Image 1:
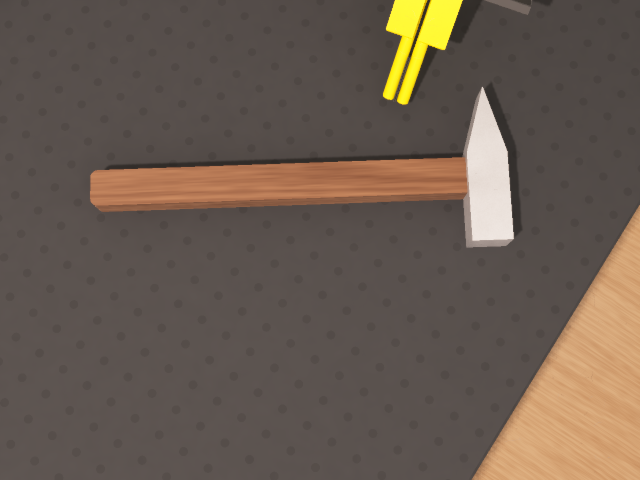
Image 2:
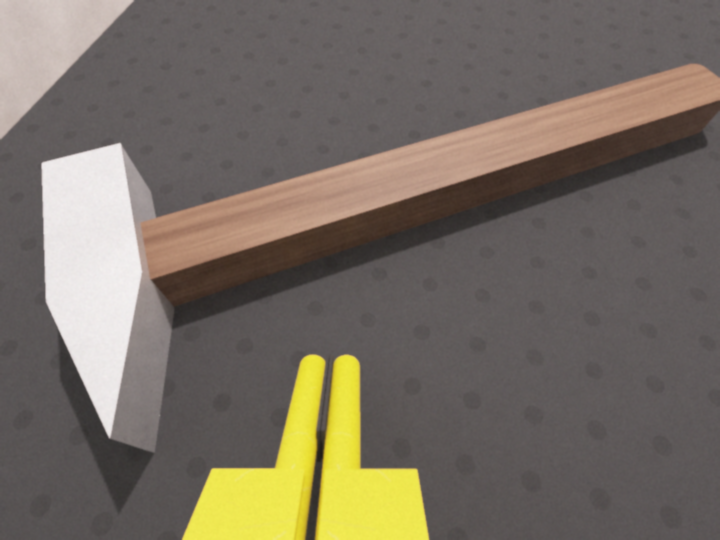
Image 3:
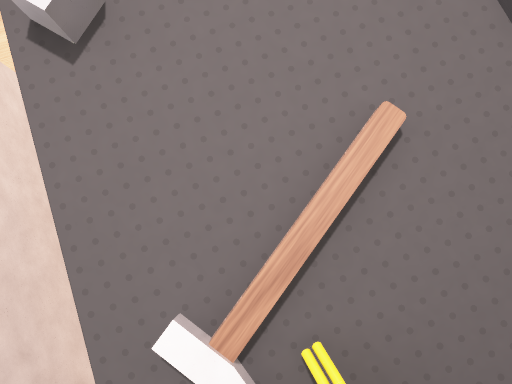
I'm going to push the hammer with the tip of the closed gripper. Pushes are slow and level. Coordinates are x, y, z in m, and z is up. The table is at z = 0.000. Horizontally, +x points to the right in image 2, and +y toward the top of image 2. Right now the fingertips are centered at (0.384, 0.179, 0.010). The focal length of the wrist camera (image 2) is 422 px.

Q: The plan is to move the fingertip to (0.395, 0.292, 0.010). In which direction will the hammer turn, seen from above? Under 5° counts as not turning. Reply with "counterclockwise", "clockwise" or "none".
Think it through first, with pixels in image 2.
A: The push goes from (330, 367) to (364, 113).
In image 2, it goes mostly up.
The center of mass is at (168, 249). Projected to the push's height, it's at (171, 253).
The push's line passes right of the center of mass.
Pushing up, right of the center of mass, turns it counterclockwise.
Answer: counterclockwise
